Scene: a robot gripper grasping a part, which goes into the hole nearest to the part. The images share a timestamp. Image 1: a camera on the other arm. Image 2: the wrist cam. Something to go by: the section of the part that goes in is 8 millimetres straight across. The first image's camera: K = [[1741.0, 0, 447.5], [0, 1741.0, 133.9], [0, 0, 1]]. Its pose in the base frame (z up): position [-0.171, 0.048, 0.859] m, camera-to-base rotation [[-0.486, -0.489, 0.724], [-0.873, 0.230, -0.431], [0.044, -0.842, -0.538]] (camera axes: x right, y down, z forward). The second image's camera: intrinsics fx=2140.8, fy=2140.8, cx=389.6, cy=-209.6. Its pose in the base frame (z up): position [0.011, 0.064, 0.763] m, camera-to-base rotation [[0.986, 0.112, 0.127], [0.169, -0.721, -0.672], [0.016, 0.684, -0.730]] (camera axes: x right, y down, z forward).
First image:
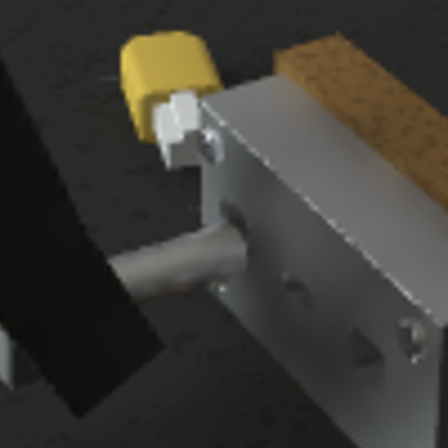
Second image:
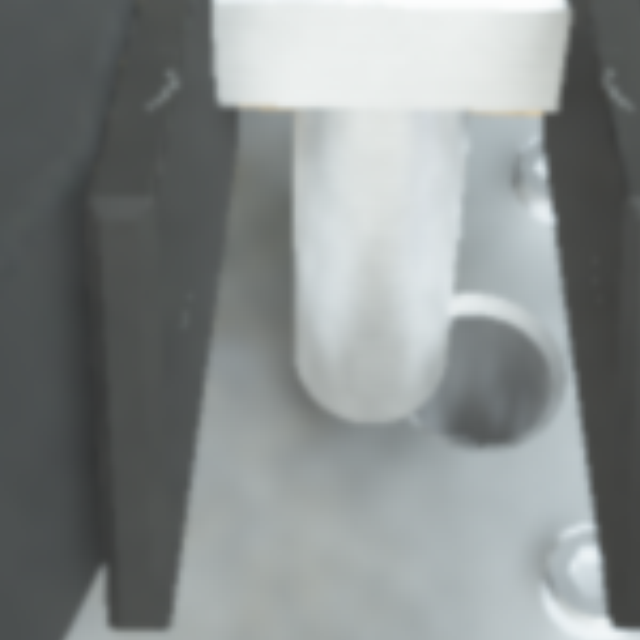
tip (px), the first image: (233, 247)
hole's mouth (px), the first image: (234, 227)
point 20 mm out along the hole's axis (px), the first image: (117, 268)
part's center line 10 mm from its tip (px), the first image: (176, 266)
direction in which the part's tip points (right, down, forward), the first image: [0.79, -0.24, 0.57]
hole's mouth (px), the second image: (477, 371)
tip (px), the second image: (371, 353)
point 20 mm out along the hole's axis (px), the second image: (514, 146)
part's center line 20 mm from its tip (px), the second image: (380, 143)
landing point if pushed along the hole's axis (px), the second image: (367, 388)
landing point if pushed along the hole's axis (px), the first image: (253, 240)
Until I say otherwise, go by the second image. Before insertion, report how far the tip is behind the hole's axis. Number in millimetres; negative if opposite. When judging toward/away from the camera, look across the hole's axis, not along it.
-2.1
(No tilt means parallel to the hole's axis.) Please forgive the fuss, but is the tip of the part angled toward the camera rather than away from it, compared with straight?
No
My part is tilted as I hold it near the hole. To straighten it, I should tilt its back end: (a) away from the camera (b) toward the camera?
a
